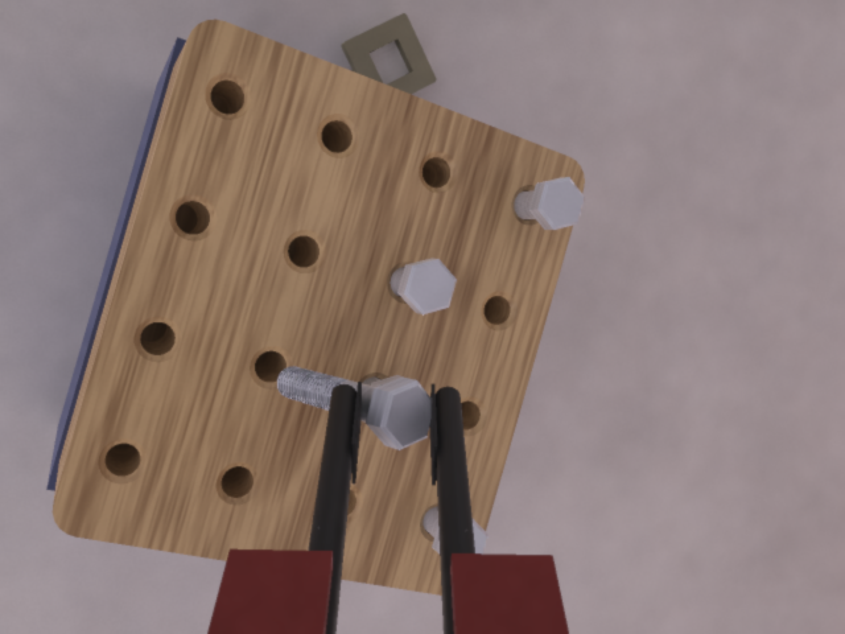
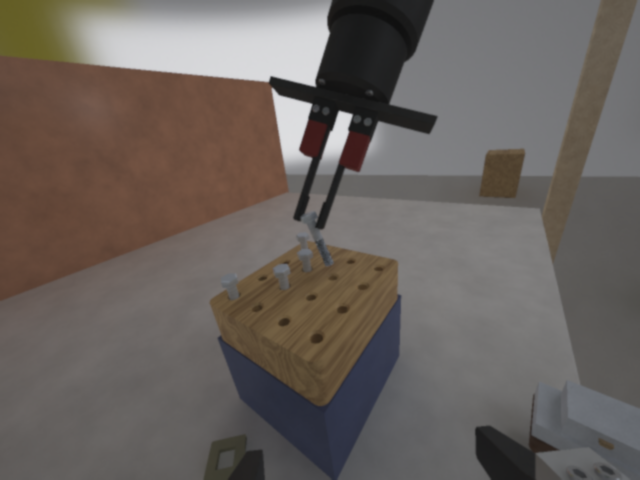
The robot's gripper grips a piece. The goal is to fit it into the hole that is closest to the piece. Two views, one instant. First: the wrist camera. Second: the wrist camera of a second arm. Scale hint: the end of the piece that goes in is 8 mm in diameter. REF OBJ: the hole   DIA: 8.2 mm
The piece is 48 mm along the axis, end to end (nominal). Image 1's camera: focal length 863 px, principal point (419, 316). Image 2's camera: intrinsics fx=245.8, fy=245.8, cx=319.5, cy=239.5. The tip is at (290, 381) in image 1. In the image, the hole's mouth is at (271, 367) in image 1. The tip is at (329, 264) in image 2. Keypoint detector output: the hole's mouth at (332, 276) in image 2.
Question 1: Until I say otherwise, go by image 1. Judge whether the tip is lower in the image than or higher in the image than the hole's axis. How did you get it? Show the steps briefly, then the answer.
Tip at (290, 381), hole at (271, 367)
Gap along the axis ≈ 11.3 mm
Pushed straight in, it lands at (281, 374)
Its miss has a component of 7.5 px down in the image
Scale that way ≈ 3.88 px/mm
Offset = 7.5 / 3.88 = 1.9 mm
Answer: Lower
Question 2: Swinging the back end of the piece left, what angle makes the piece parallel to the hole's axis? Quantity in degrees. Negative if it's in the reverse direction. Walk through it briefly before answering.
Tip at (290, 381)
30 mm back along its center line: (360, 401)
If it were straight, that would be at (320, 405)
The difference has a component of 41.6 px right
At about 4.55 px/mm, that's 41.6 / 4.55 = 9.1 mm
Its back end leans asin(9.1 / 30) = 18° that way, so its tip points left
Answer: 18
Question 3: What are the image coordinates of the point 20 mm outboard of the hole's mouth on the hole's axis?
(288, 380)
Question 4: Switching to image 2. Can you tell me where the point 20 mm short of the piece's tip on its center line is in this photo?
(320, 243)
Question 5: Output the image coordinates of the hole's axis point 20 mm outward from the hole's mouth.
(330, 256)
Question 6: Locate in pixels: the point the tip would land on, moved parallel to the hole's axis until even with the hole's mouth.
(330, 275)
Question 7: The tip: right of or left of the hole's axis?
Left
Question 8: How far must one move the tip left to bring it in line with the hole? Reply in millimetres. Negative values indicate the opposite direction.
-1.5
